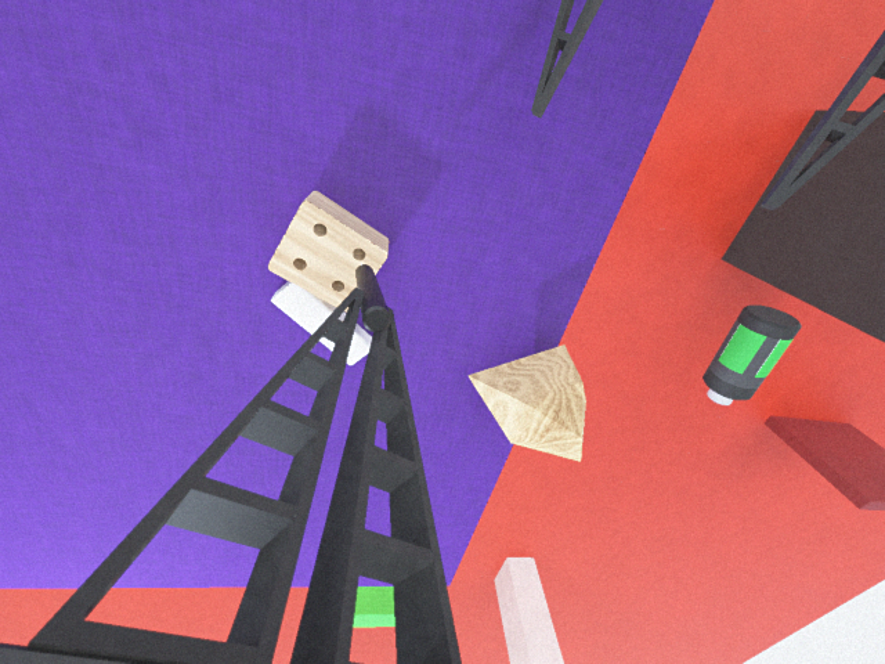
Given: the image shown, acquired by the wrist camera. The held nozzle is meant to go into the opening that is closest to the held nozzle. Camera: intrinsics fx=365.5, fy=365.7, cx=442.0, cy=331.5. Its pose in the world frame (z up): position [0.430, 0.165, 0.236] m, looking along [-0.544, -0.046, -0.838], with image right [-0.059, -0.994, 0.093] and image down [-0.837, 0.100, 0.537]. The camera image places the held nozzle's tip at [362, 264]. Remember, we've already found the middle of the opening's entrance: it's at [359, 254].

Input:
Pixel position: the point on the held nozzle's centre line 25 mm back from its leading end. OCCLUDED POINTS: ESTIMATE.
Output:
[364, 274]
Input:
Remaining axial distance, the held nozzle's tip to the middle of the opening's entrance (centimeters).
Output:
1.1 cm
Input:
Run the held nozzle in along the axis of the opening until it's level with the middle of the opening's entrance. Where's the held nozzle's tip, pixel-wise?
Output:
[363, 257]
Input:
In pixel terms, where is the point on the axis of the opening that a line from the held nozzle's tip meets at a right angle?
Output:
[357, 261]
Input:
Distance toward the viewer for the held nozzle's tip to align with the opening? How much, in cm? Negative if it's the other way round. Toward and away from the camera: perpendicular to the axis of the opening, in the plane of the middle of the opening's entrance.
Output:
0.1
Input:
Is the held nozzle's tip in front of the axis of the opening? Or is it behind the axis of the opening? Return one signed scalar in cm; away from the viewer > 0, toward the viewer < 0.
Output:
0.1
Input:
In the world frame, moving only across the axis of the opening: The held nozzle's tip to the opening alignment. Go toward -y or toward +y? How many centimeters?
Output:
0.2 cm +y
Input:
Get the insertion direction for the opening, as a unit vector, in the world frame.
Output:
[0.00, 0.00, -1.00]
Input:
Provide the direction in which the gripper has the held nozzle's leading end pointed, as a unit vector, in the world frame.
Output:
[-0.17, 0.17, -0.97]
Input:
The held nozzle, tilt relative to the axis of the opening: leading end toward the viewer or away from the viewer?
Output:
away
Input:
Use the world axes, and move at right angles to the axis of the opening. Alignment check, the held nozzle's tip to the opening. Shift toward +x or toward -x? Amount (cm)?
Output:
0.2 cm +x
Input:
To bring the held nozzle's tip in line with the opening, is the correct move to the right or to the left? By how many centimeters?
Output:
0.3 cm left
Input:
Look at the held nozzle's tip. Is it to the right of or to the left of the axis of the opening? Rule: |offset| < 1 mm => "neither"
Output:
right
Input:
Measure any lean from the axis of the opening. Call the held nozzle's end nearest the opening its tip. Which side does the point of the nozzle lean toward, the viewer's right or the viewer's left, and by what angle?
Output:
The viewer's left, 5°
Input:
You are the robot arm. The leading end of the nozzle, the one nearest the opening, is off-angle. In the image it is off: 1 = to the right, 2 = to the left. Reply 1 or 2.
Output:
2
